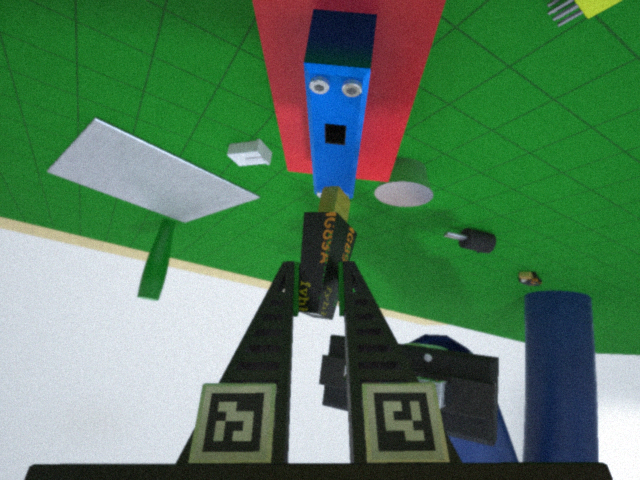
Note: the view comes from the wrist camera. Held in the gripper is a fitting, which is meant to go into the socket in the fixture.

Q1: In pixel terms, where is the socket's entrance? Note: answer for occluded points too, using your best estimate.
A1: (335, 134)
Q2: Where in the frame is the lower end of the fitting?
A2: (337, 192)
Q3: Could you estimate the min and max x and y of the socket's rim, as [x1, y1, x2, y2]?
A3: [325, 123, 345, 144]
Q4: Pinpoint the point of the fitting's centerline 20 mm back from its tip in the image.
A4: (326, 250)
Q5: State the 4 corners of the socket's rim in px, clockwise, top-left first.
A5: (325, 123), (345, 126), (344, 144), (325, 142)
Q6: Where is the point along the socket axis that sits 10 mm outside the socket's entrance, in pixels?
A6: (331, 160)
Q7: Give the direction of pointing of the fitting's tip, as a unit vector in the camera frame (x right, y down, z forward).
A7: [0.17, -0.94, 0.29]
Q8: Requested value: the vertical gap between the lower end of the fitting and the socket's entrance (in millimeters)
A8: 21.8
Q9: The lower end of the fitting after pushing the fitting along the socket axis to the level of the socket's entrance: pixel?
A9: (344, 135)
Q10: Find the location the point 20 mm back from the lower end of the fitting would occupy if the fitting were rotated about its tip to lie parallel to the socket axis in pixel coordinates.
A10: (329, 250)
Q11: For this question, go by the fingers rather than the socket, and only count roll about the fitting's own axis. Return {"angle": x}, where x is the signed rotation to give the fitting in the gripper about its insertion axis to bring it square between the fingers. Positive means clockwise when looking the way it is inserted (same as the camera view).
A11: {"angle": 25.5}
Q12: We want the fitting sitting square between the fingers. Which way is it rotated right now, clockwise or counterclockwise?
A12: Right now it's rotated counterclockwise, by 25.5°.
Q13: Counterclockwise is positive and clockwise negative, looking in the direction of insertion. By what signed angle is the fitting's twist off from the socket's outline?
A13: +24.0°
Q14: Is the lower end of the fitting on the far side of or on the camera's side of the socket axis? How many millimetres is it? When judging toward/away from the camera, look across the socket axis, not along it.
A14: 0.5 mm to the camera's side
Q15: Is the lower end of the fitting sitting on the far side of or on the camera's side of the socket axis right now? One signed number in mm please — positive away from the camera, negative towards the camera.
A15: -0.5
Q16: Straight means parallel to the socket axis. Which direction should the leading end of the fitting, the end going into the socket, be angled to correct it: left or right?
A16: left
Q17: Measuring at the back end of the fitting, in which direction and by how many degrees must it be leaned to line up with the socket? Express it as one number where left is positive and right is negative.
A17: -2.4°
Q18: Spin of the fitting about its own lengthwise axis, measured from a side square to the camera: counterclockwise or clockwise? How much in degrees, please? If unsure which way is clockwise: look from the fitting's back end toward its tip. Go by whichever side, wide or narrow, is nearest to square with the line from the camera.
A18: 27.1° counterclockwise
